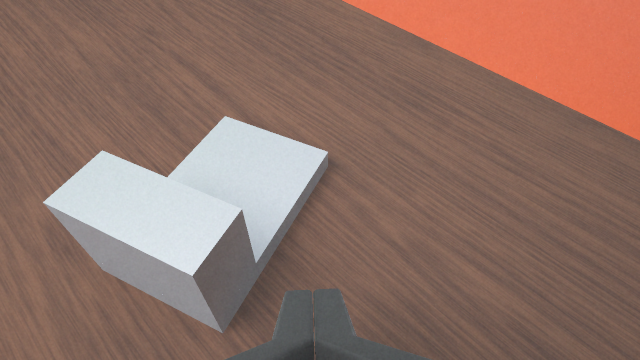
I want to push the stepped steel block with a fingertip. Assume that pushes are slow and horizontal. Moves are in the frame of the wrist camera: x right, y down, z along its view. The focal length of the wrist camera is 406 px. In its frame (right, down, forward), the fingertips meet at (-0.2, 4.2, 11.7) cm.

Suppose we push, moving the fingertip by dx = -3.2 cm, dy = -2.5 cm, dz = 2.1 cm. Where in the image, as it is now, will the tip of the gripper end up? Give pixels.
(221, 230)

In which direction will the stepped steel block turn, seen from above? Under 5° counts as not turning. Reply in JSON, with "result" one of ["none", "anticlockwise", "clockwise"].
{"result": "none"}

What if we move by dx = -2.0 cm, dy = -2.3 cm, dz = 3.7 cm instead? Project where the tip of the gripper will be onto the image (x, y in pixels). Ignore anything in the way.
(262, 229)

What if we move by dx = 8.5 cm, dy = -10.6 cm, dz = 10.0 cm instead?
(475, 60)

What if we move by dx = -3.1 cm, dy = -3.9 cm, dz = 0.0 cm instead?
(205, 189)

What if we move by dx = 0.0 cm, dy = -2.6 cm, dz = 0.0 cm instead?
(313, 234)

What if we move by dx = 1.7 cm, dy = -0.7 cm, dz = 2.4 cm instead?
(364, 279)
